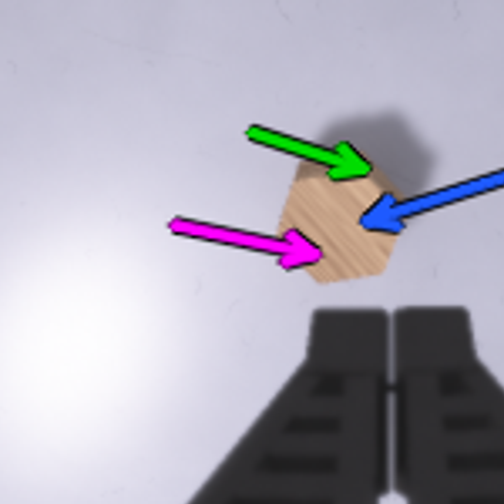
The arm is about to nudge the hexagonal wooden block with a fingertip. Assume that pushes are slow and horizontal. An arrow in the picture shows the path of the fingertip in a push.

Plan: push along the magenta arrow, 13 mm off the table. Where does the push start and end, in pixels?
From (175, 225) to (314, 254)

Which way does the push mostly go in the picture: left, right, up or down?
right

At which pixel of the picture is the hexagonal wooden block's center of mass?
(340, 217)

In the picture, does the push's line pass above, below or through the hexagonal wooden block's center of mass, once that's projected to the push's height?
Below it

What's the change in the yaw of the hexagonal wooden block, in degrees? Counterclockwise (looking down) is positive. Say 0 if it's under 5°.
27
